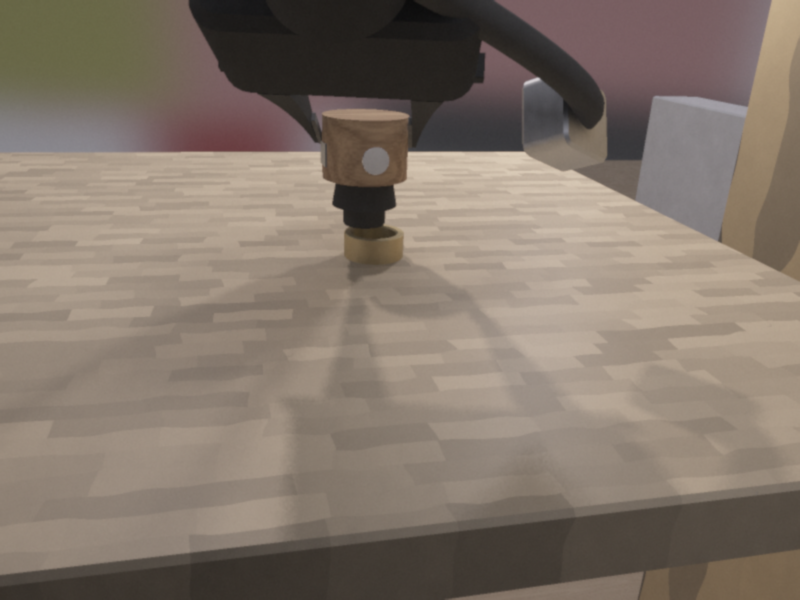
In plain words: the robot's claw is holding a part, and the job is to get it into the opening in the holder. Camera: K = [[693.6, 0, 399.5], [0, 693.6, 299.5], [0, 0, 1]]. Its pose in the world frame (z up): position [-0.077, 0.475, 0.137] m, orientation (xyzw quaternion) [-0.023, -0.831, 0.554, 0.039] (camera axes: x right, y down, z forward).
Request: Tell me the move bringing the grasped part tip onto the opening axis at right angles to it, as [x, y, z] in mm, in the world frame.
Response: [-6.0, 4.2, 0.0]
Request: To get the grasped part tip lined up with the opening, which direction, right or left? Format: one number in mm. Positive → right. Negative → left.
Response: 6.2
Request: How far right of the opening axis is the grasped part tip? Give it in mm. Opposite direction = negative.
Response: -6.2
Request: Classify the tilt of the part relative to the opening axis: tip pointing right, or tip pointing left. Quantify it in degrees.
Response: right, 0.2°
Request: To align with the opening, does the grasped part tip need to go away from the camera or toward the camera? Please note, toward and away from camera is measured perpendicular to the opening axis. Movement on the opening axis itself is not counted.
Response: toward
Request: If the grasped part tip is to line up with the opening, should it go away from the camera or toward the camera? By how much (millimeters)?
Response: toward, 3.9 mm
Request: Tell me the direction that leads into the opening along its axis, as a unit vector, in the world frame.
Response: [0.00, 0.00, -1.00]
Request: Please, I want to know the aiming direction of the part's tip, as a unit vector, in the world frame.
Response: [0.00, 0.01, -1.00]
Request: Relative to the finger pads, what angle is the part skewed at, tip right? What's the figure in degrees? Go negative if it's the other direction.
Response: 0.2
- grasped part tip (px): (363, 223)
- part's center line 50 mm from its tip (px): (365, 139)
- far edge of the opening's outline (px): (374, 225)
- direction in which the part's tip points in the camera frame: [-0.04, 0.93, 0.38]
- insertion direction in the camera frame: [-0.04, 0.92, 0.38]
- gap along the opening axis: 3.9 mm
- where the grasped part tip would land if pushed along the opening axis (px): (363, 229)
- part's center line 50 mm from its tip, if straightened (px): (365, 139)
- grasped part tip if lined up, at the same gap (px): (374, 225)
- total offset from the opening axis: 7.4 mm
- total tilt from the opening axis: 0.5°
